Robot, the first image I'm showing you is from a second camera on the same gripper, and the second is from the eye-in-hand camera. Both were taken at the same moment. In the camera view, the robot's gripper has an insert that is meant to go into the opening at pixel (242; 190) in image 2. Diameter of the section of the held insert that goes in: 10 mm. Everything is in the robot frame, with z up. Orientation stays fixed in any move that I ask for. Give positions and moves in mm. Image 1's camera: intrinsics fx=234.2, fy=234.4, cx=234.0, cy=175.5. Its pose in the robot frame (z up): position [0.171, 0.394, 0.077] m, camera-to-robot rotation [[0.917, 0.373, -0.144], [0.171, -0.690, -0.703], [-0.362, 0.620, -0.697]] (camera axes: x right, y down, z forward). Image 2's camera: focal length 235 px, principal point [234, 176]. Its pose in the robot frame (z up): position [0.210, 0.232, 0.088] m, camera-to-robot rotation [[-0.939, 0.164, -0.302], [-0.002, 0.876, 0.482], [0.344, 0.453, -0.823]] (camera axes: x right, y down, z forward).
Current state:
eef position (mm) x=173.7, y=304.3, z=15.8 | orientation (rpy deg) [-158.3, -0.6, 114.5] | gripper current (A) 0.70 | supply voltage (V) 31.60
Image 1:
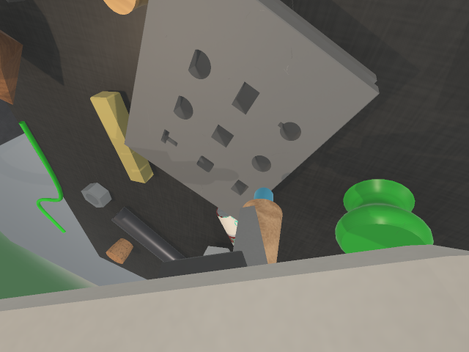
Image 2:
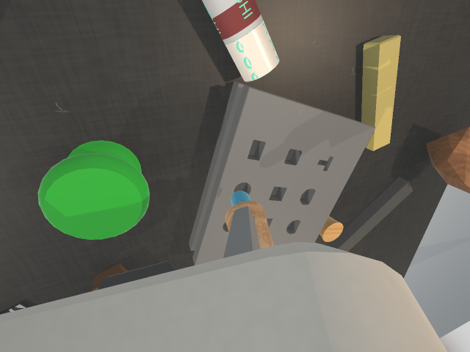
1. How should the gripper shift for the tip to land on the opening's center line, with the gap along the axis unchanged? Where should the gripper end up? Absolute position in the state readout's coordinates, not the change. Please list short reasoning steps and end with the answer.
Now at x=173.7, y=304.3, z=15.8
Move by x=-7.6, y=6.3, z=0.0
x: 173.7 - 7.6 = 166.1
y: 304.3 + 6.3 = 310.6
z: 15.8 + 0.0 = 15.8
Answer: x=166.1, y=310.6, z=15.8
